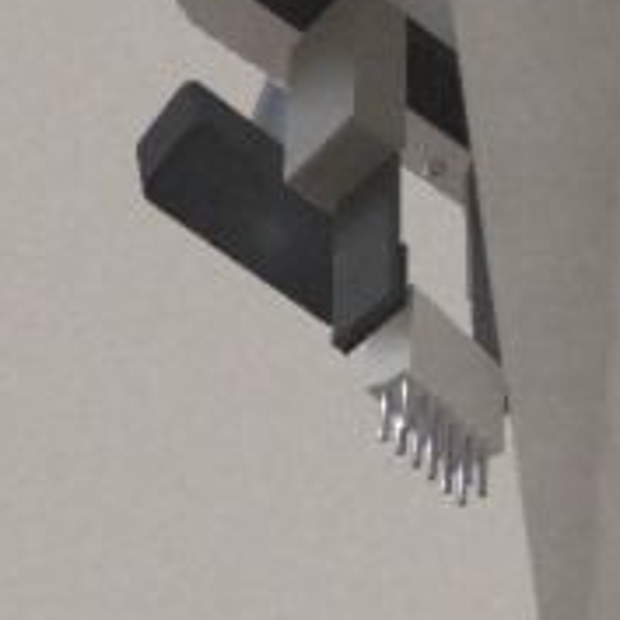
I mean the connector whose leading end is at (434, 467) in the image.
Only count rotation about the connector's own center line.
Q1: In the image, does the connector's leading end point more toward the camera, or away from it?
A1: toward
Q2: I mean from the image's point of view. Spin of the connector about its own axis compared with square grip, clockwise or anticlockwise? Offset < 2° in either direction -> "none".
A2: clockwise
